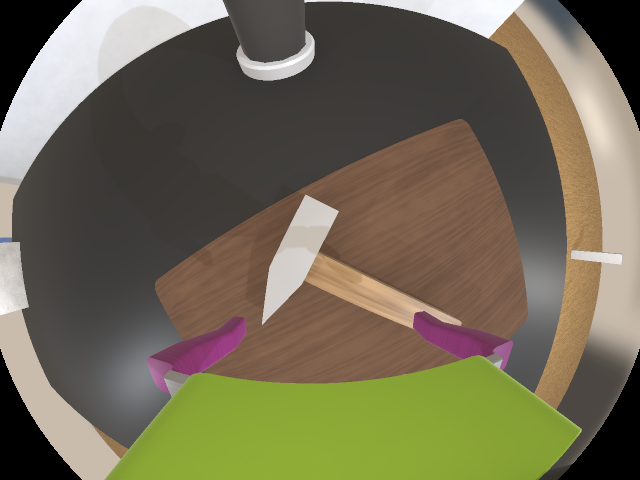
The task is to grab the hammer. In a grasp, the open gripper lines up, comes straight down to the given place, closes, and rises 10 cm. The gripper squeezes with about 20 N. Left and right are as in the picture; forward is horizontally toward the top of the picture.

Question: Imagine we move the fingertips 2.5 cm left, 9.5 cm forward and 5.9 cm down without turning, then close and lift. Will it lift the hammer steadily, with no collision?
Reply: No.

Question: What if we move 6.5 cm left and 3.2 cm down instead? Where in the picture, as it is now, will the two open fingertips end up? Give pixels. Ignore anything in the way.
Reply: [187, 302] and [313, 309]

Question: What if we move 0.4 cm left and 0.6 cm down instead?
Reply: [243, 322] and [404, 318]

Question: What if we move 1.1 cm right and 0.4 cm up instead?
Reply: [260, 330] and [430, 321]

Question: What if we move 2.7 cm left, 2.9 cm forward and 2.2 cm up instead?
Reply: [184, 288] and [389, 290]
